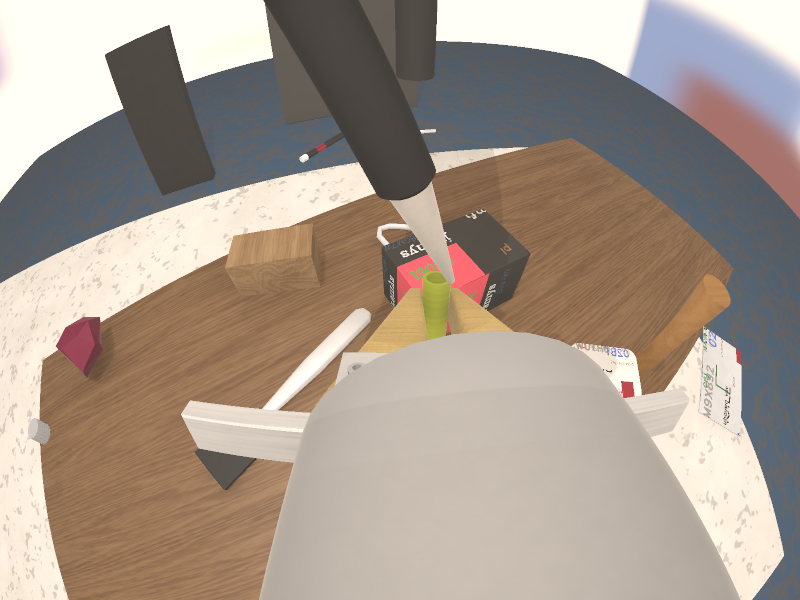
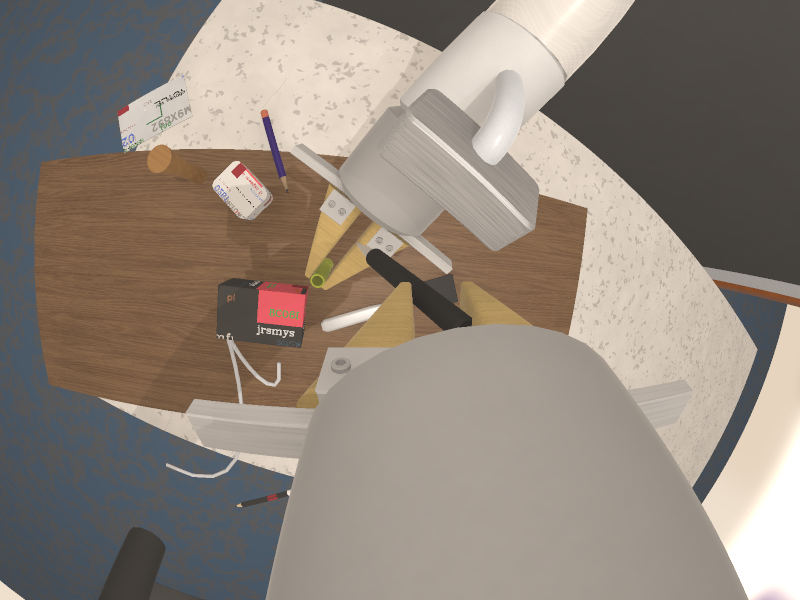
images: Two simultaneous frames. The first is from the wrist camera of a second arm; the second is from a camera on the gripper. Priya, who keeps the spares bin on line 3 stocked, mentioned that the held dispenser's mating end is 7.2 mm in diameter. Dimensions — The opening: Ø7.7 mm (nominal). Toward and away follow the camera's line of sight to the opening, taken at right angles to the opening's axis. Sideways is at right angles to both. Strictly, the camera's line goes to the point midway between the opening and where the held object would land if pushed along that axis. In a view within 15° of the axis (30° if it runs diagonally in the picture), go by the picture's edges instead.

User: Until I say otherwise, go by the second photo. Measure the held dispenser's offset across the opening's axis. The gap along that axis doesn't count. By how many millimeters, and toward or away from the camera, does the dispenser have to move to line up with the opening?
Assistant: 46.0 mm away from the camera.
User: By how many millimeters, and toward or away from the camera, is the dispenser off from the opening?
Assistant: 46.0 mm toward the camera.
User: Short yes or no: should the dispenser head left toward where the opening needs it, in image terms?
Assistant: Yes
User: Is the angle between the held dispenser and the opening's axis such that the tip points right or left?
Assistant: left
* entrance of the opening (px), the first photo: [437, 278]
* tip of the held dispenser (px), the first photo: [451, 280]
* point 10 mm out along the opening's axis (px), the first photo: [438, 252]
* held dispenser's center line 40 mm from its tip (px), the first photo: [358, 84]
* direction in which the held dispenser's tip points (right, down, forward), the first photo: [0.38, 0.58, 0.72]
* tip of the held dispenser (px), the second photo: [357, 243]
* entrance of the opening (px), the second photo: [317, 281]
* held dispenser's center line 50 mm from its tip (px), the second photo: [398, 276]
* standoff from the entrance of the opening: 27.4 mm
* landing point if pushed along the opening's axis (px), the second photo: [362, 231]
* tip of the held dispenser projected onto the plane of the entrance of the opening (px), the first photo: [440, 377]
